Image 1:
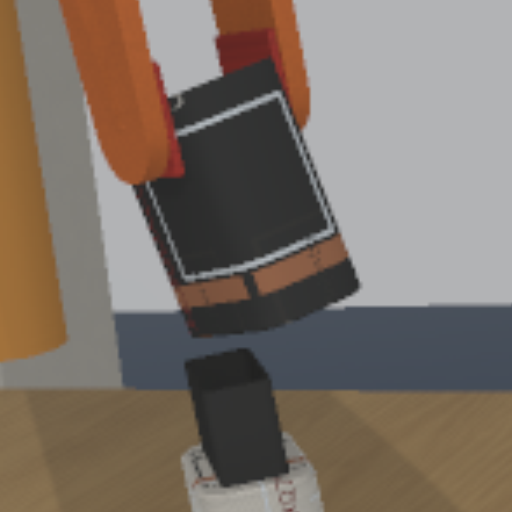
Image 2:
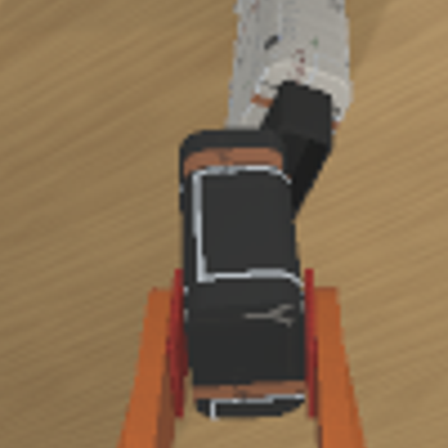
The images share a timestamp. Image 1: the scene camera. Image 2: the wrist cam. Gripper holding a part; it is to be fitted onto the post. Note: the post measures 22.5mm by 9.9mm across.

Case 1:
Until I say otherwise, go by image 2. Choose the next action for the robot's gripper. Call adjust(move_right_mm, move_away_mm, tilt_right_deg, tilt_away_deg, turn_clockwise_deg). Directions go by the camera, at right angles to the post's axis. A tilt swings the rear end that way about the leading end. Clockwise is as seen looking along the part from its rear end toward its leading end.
adjust(8.3, 2.0, -7, -8, 22)
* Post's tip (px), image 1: (225, 369)
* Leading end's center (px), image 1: (274, 314)
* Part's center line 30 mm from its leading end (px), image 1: (197, 119)
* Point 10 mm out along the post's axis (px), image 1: (211, 302)
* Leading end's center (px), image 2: (233, 191)
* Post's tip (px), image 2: (283, 181)
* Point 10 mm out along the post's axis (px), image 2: (282, 218)
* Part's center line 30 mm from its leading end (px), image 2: (245, 340)
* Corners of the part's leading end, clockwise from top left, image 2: (176, 129), (283, 123), (284, 245), (188, 251)
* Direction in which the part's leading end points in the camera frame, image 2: [-0.10, -0.58, 0.81]
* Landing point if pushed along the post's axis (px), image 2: (235, 169)
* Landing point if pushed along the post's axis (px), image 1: (282, 355)
